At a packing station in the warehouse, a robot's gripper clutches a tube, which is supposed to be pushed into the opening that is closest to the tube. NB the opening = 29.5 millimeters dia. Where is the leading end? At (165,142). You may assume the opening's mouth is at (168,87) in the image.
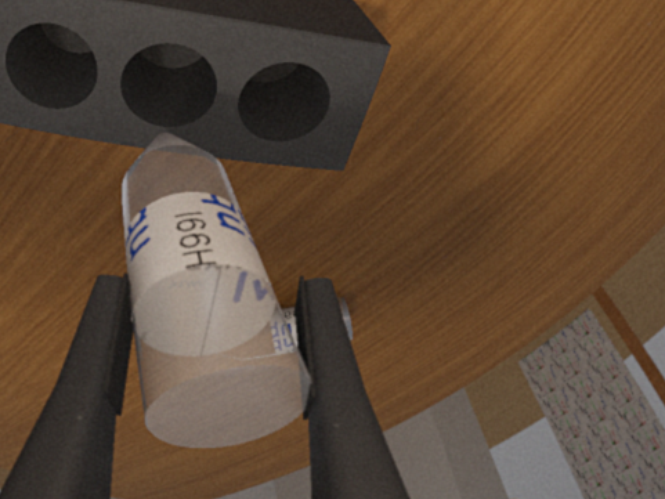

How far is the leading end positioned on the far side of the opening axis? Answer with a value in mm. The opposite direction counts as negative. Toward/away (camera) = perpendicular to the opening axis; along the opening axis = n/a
+12.5
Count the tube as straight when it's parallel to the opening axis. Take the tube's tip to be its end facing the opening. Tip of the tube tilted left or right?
Left
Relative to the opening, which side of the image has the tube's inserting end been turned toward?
Left
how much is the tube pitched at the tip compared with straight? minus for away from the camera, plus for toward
-7°
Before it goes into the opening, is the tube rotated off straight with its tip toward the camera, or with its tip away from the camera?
It's rotated with its tip away from the camera.
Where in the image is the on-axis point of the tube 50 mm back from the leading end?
(191,257)
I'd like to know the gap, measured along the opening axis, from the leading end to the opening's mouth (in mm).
11.3 mm
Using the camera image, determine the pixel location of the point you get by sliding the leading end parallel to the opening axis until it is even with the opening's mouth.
(166,121)
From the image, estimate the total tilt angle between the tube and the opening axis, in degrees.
10 deg
